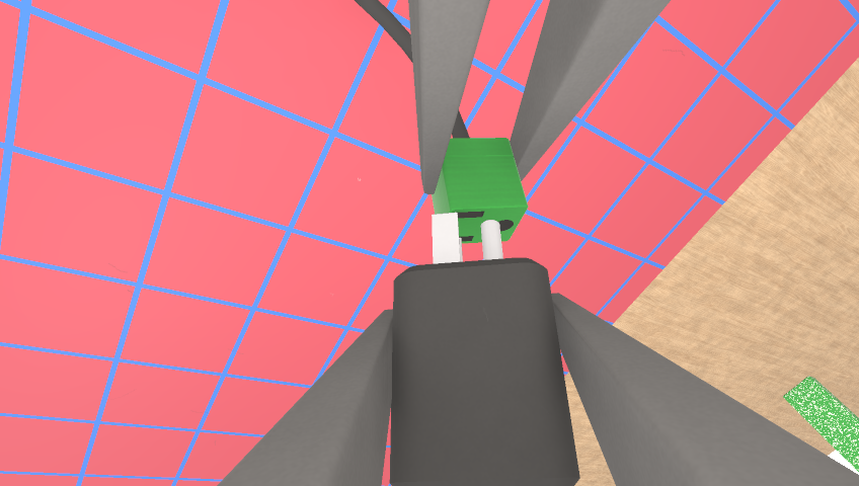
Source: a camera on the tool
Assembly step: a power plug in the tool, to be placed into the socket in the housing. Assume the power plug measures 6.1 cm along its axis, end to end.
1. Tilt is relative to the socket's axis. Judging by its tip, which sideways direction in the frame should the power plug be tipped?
Left
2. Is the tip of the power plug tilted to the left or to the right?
The tip is tilted to the right.
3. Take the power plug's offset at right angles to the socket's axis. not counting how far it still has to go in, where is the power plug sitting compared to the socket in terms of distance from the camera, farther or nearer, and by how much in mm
nearer, 7.9 mm
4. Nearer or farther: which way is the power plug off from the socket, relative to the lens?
Nearer
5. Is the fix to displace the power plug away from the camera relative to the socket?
Yes
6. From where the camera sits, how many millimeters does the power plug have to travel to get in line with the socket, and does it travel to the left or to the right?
3.9 mm, to the right
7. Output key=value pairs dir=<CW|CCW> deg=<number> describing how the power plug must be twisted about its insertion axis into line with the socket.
dir=CW deg=16
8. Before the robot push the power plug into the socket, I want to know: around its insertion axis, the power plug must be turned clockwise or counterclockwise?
Clockwise
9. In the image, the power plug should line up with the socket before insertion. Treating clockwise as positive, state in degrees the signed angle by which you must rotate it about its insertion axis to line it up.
+16°
